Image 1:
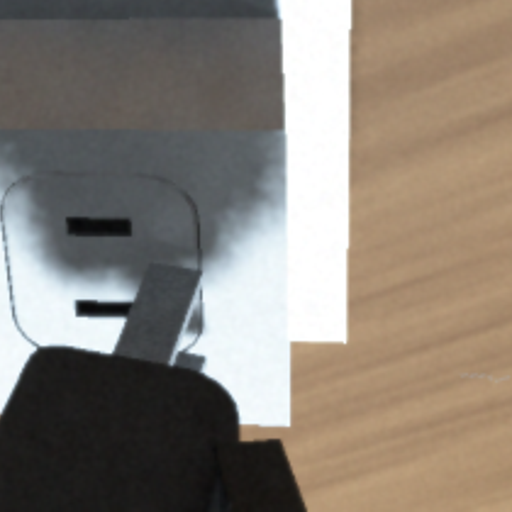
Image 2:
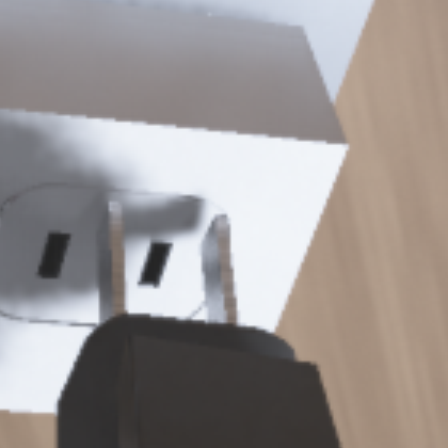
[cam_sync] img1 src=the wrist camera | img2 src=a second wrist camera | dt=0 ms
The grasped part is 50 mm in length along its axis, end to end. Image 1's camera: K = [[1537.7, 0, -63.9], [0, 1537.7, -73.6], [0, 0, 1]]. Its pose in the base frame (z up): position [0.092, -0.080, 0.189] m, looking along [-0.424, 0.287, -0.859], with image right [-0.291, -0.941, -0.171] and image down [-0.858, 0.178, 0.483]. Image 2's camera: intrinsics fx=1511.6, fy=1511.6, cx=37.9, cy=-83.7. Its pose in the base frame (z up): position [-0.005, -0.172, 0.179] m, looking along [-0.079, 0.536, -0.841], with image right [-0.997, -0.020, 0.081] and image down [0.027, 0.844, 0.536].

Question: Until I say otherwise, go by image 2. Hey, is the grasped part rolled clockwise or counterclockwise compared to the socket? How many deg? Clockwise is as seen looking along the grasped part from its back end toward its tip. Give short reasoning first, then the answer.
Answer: Across its tip, its midline runs from [102, 214] to [219, 228]
Matched to the socket, that would run from [102, 214] to [219, 228]
So it's rolled about 0°
=> 0°
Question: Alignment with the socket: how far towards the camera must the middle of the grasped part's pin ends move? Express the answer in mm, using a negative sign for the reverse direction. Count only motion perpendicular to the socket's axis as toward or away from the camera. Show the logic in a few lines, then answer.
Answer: Image 2: tip at [161, 221], socket at [104, 260]
Image 1: tip at [179, 312], socket at [102, 268]
Let g be the gap along the axis, d the offset away from image 2's camera, and s the offset to the right in image 2
s ≈ 7.5 mm
In image 2 it looks -3.4 mm out along the axis: 0.72 g + 0.7 d - 0.02 s = -3.4
In image 1 it looks 9.5 mm across the axis (right is positive): -0.87 d + 0.5 s = 9.5
Solving: g = 1.9 mm, d = -6.6 mm
=> -6.6
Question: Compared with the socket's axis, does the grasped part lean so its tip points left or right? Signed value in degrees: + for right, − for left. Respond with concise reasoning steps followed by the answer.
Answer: Tip at [161, 221]
10 mm back along its center line: [166, 295]
If it were straight, that would be at [174, 284]
The difference has a component of 9.7 px left
At about 8.89 px/mm, that's 9.7 / 8.89 = 1.1 mm
Its back end leans asin(1.1 / 10) = 6° that way, so its tip points right
=> 6
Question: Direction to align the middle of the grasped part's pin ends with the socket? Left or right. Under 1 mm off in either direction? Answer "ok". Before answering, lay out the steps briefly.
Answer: Tip at [161, 221], socket at [104, 260]
Gap along the axis ≈ 2.0 mm
Pushed straight in, it lands at [158, 209]
Its miss has a component of 62.4 px right
Scale that way ≈ 8.33 px/mm
Offset = 62.4 / 8.33 = 7.5 mm
=> left
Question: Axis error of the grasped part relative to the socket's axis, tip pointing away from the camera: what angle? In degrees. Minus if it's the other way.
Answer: -10
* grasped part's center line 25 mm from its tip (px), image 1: [121, 466]
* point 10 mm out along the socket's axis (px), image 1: [95, 328]
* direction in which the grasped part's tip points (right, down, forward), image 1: [0.37, -0.44, 0.82]
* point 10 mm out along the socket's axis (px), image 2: [114, 322]
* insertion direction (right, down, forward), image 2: [-0.08, -0.54, 0.84]
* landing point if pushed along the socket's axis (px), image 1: [180, 300]
